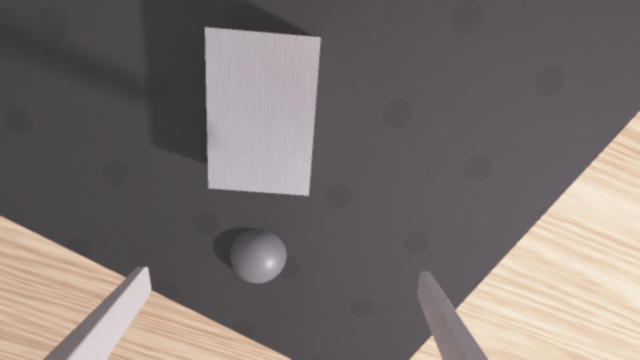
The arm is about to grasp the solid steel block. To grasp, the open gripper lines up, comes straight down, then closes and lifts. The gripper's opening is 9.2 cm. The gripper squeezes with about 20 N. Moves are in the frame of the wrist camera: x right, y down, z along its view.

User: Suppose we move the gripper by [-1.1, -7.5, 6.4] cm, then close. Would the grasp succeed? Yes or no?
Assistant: Yes

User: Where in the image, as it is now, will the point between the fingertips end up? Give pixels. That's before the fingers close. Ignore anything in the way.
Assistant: [275, 100]

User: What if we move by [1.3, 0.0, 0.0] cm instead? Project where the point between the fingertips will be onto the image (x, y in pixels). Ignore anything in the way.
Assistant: [323, 280]

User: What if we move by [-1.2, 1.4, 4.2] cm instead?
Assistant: [266, 285]
